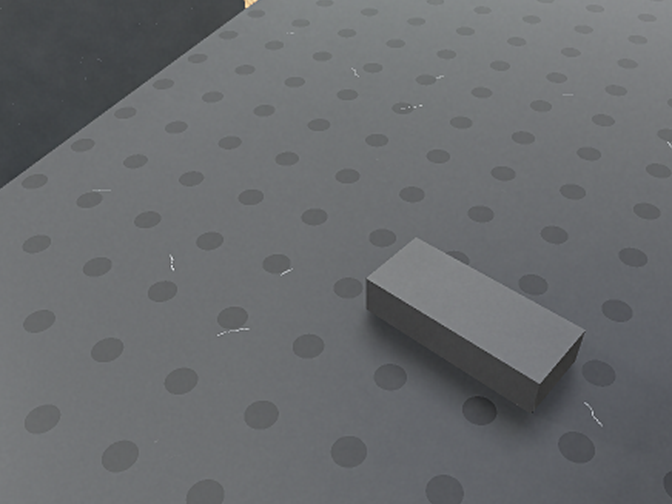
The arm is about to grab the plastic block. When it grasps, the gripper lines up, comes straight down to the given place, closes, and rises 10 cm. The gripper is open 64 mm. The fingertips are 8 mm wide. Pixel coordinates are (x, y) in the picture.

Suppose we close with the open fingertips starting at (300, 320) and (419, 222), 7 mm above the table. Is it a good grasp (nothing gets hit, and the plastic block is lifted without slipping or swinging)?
No.
